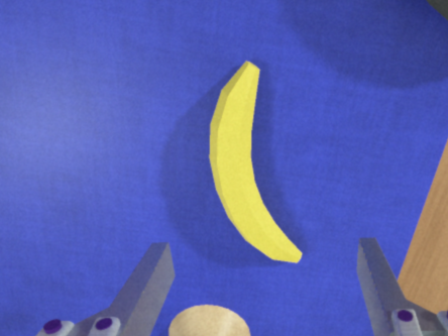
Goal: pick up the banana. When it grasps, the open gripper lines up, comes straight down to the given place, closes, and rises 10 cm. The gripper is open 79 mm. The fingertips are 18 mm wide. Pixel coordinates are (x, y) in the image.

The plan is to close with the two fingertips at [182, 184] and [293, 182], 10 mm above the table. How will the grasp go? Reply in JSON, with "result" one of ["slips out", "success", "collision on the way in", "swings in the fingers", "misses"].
{"result": "success"}
